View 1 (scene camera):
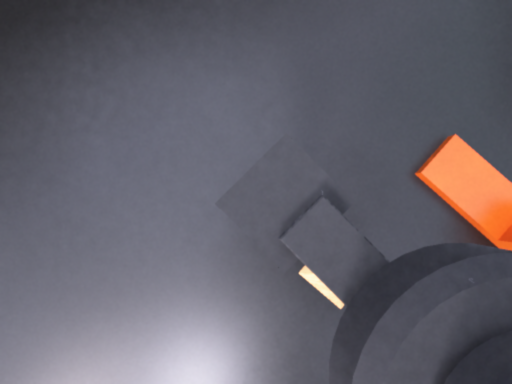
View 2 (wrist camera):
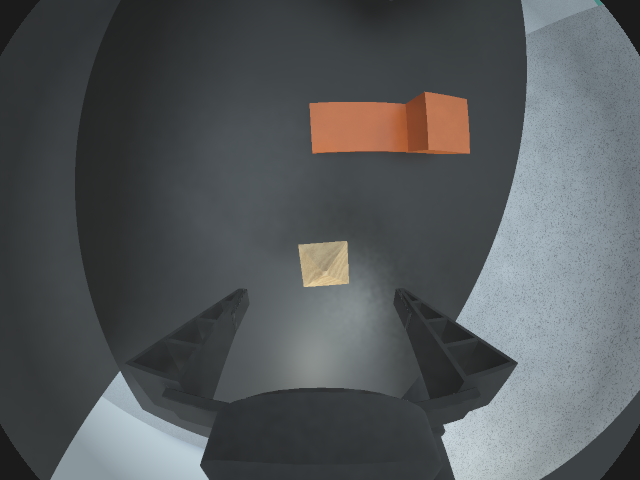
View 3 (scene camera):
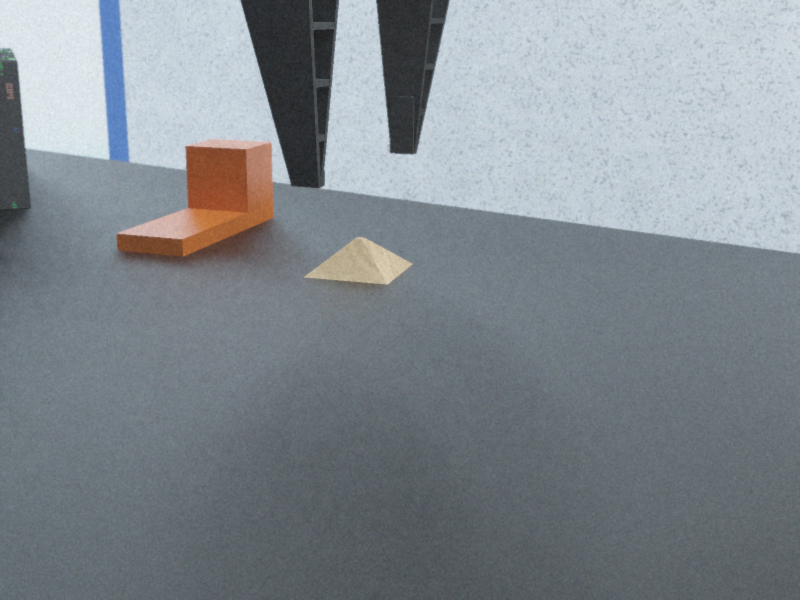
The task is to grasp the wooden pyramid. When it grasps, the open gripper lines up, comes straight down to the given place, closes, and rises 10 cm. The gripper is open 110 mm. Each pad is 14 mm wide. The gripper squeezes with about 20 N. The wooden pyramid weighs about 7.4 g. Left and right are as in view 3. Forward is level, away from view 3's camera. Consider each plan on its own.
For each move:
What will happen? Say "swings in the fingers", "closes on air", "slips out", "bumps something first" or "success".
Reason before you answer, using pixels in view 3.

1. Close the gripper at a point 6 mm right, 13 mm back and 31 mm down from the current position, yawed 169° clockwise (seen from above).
Open fingertips: (344, 260) and (393, 213)
Their height above the table: 23 mm
Way in: clear.
Between the pads: nothing. They close 6 mm short of it.
Answer: closes on air

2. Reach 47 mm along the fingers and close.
Open fingertips: (313, 284) and (400, 237)
Their height above the table: 7 mm
Way in: clear.
The fingers overlap it by 10 mm from their tips.
They meet a corner or a slope.
That's too steep for friction to hold.
Answer: slips out
